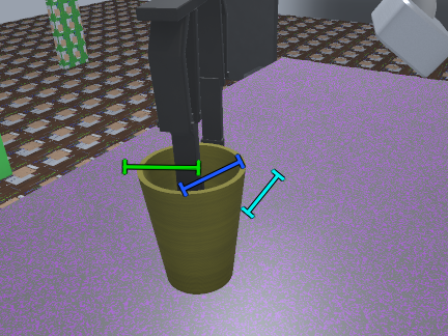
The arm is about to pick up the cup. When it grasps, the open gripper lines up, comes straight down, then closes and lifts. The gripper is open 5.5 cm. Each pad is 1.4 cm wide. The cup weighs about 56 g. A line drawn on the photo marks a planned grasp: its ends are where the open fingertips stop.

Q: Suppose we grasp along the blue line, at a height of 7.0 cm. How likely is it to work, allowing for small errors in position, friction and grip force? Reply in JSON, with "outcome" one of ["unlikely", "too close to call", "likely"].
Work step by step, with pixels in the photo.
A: Open fingertips: (183, 189) and (240, 161)
Way in: clear.
The fingers overlap it by 1.9 cm from their tips.
Width at the pads: 0.7 cm
Once gripped, the pads press on it about 10° from head-on.
Weight: about 56 g
Center of mass: (196, 224), 3.2 cm horizontally from the middle of where it's gripped
The pads can hold that.
Answer: {"outcome": "likely"}
